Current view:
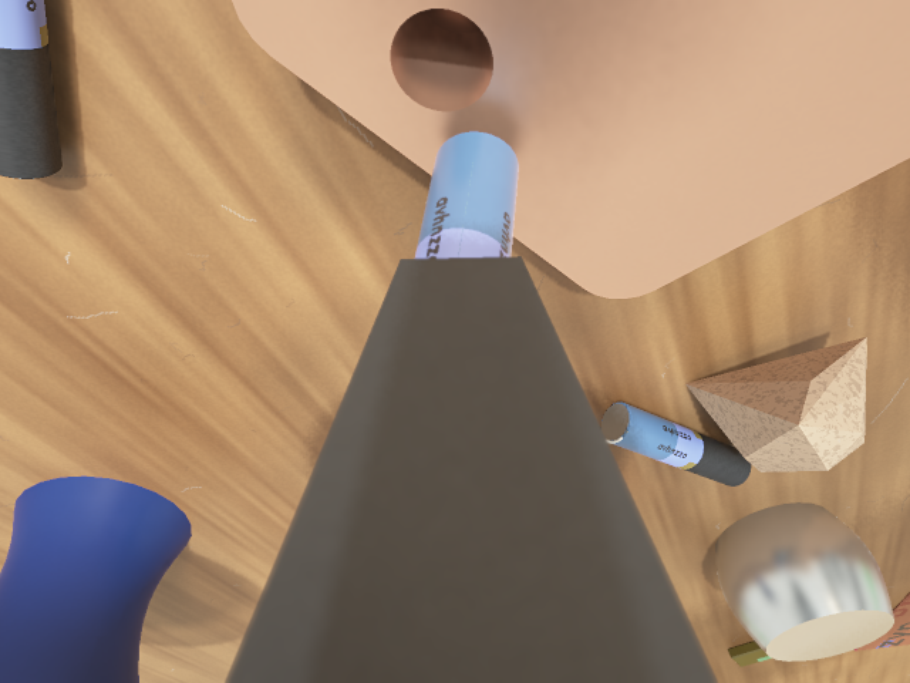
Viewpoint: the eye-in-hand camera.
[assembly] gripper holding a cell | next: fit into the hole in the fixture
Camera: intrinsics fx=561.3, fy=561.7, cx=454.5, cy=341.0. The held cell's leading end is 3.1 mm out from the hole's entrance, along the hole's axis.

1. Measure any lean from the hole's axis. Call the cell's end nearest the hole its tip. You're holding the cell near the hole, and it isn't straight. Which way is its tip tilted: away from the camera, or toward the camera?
toward
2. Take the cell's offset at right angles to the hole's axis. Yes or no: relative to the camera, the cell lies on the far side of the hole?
Yes
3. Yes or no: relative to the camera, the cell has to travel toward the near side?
Yes
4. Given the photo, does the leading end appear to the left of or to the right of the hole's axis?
Right
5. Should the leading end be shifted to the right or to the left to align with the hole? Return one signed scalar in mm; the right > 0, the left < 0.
-6.4
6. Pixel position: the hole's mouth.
[441, 63]
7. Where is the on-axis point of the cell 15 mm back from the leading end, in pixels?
[463, 255]
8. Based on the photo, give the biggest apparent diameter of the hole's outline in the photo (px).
107 px
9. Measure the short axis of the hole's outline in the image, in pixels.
98 px
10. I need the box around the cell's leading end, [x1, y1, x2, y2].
[437, 131, 517, 196]
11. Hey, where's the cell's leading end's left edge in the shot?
[437, 157]
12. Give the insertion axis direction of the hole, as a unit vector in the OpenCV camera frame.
[0.12, -0.81, 0.58]
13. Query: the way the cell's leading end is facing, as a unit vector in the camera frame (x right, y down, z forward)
[0.12, -0.84, 0.54]
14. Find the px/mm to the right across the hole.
8.9
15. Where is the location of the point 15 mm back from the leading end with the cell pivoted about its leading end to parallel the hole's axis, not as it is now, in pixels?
[464, 250]
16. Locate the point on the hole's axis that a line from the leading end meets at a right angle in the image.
[437, 78]
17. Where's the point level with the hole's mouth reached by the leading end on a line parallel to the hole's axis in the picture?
[479, 150]
